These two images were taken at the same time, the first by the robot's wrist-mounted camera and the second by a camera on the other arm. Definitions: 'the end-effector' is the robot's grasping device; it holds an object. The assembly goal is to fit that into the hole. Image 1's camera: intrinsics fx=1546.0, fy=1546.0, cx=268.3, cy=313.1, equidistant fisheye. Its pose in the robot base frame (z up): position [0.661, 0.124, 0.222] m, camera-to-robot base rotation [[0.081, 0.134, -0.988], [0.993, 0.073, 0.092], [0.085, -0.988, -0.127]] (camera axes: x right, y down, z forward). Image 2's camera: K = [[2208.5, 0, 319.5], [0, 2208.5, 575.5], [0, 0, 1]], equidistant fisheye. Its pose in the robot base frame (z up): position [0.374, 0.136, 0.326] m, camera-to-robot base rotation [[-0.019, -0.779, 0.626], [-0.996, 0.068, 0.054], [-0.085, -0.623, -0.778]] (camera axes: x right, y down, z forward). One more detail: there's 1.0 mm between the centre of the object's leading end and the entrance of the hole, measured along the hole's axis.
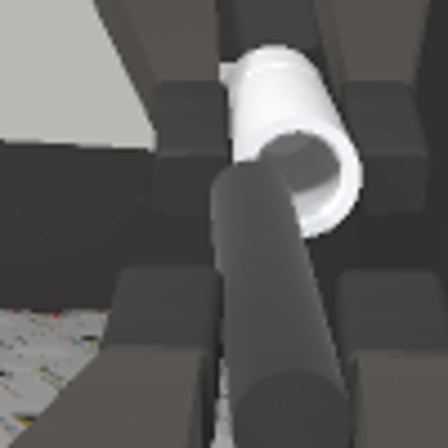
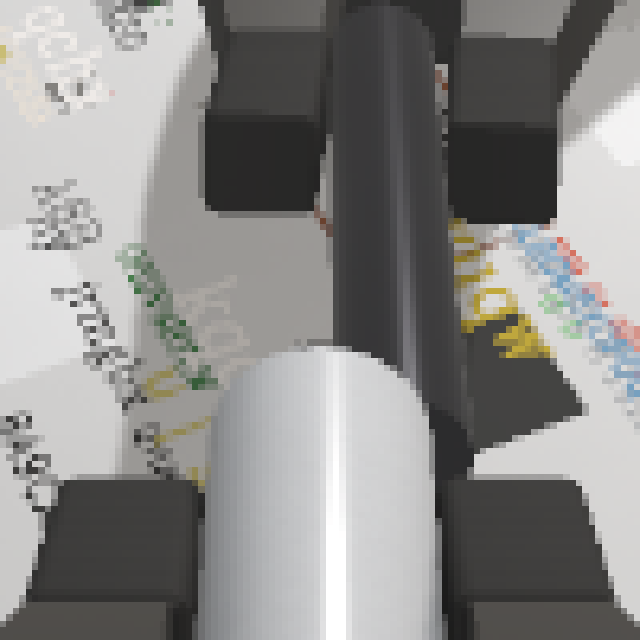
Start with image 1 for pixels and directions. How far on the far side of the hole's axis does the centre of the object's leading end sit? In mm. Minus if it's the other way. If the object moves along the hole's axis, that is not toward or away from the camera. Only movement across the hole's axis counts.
0.9
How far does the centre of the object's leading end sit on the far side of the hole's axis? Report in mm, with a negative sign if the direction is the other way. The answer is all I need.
0.9
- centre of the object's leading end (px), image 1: (250, 198)
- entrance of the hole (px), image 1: (298, 177)
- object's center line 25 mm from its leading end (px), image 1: (262, 264)
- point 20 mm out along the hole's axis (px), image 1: (313, 226)
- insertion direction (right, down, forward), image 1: [-0.06, -0.34, 0.94]
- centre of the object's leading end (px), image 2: (403, 458)
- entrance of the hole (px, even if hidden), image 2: (319, 439)
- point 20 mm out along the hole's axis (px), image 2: (319, 287)
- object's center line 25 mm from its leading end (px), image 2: (393, 273)
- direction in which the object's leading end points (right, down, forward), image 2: [0.00, 0.63, -0.78]
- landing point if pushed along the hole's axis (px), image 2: (403, 467)
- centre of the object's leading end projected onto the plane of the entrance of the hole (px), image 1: (250, 196)
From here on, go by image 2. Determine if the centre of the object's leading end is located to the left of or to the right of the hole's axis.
right
